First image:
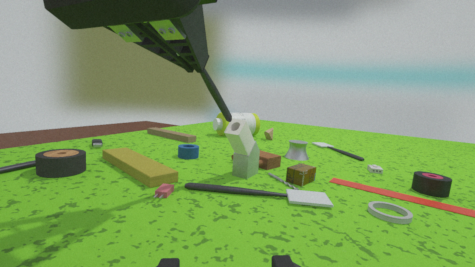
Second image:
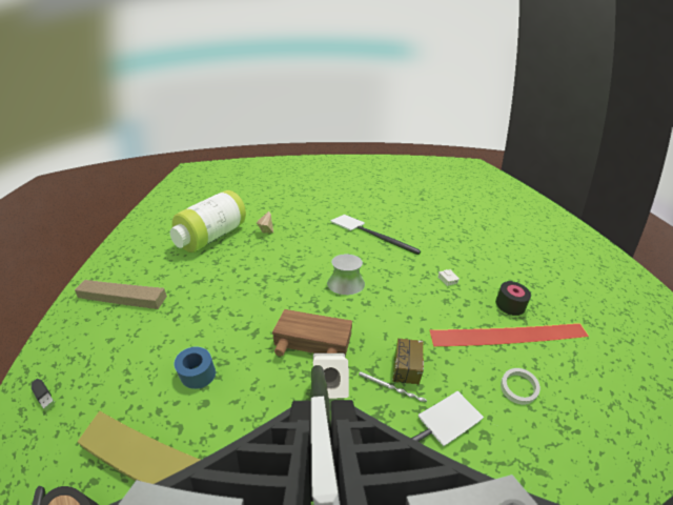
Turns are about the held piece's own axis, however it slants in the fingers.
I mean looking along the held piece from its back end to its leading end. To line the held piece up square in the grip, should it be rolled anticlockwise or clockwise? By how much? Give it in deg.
6° clockwise

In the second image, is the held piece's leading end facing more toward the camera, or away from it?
Away

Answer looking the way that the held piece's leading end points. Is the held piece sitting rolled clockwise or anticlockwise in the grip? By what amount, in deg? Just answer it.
6° anticlockwise
